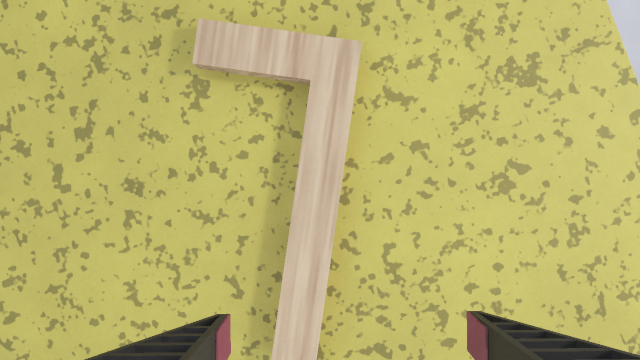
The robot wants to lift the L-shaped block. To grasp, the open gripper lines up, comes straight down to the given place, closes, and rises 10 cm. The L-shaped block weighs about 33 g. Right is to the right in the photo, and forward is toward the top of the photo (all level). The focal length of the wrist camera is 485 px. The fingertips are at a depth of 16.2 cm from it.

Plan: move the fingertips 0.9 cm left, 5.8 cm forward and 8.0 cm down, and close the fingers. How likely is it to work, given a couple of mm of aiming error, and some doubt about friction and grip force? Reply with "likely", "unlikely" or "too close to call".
likely
